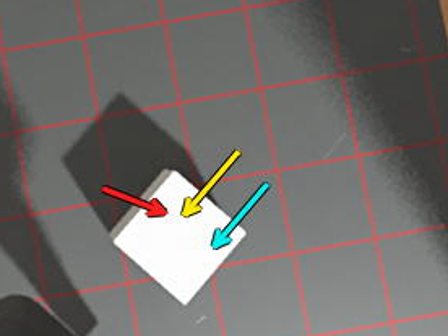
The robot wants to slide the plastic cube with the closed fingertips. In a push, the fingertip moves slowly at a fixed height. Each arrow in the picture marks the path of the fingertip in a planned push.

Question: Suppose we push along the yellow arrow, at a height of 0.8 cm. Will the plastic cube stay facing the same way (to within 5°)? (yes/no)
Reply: yes
